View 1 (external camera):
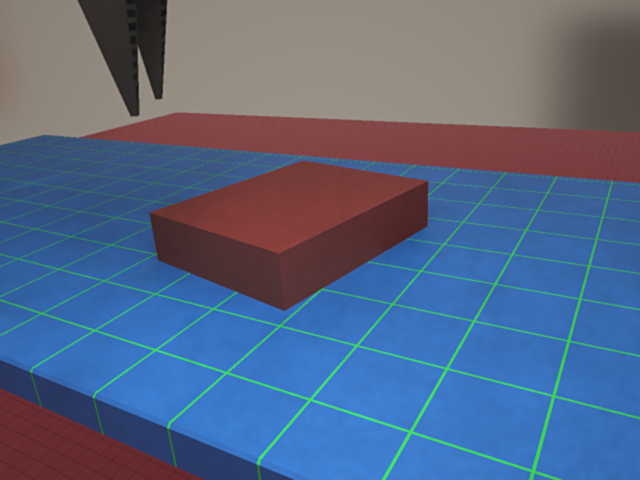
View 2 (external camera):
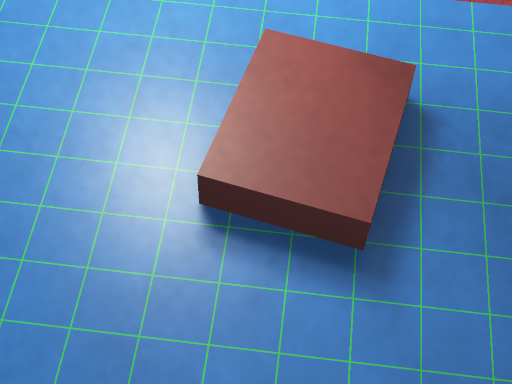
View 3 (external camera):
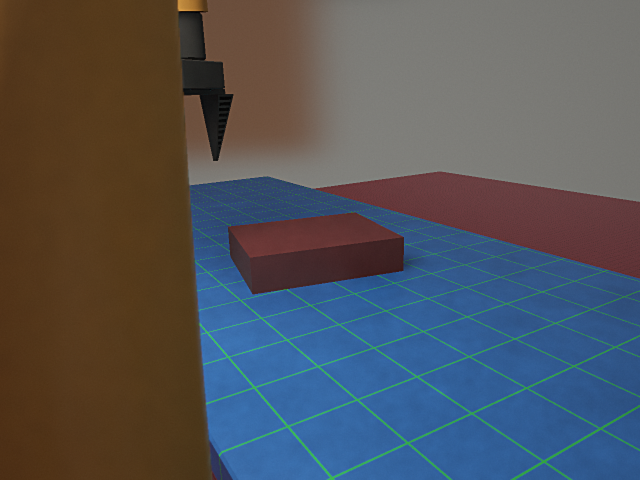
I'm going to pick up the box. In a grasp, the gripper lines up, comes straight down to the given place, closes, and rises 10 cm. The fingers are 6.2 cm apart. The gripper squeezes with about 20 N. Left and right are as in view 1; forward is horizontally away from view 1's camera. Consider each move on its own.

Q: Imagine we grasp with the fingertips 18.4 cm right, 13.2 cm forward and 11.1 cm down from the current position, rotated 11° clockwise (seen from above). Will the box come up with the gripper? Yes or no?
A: No

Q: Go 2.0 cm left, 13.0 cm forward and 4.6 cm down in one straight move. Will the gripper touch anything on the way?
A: No

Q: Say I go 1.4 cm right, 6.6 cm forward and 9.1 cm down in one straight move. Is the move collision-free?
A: Yes

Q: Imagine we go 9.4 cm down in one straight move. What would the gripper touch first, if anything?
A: Nothing
